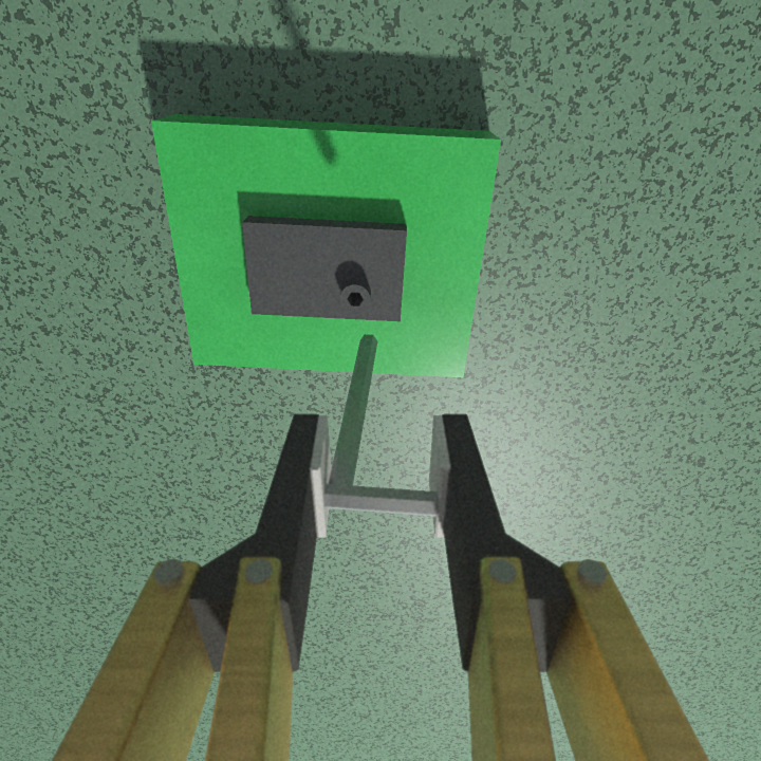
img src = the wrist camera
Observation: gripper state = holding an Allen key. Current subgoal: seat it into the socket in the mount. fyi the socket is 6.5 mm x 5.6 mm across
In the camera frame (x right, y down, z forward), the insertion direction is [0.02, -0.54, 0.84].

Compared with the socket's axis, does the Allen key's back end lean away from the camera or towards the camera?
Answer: away

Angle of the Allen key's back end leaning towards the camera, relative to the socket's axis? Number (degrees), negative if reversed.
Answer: -7

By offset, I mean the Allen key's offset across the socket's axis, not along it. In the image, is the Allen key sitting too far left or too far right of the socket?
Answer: Right

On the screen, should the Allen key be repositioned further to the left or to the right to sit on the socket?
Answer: It should be repositioned further to the left.

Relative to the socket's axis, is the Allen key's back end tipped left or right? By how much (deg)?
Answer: left, 3°

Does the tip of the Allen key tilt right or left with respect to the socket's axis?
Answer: right
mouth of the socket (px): (355, 299)
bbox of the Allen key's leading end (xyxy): [360, 333, 377, 346]
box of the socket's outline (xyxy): [347, 292, 362, 305]
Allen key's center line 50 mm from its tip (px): (348, 446)
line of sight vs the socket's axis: 24°
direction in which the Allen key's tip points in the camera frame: [0.09, -0.62, 0.78]
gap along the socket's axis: 33.7 mm
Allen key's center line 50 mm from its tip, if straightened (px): (361, 431)
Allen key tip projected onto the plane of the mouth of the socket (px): (372, 300)
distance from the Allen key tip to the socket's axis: 6.8 mm
